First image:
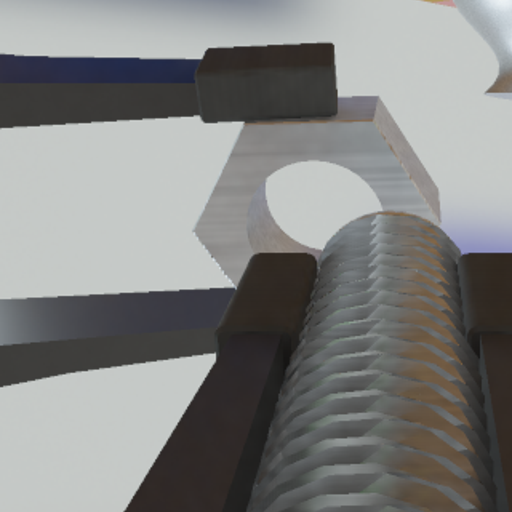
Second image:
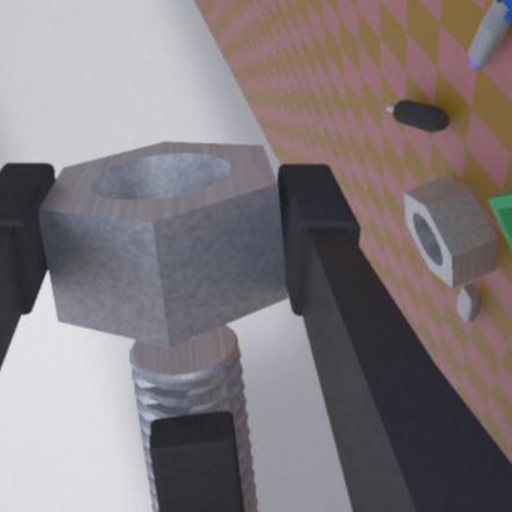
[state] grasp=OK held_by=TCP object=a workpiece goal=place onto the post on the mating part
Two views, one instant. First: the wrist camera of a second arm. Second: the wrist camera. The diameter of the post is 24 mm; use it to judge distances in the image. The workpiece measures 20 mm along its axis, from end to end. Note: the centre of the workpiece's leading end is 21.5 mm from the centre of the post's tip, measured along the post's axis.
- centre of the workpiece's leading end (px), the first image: [316, 228]
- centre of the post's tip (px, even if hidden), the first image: [390, 280]
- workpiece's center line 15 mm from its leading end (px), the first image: [324, 201]
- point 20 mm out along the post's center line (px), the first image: [394, 234]
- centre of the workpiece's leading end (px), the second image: [174, 280]
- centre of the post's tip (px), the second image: [183, 343]
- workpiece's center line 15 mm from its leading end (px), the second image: [163, 203]
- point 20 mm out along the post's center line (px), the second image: [171, 256]
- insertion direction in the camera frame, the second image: [0.12, 0.96, 0.25]
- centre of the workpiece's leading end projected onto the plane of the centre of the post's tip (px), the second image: [187, 383]
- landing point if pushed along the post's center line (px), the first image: [300, 276]
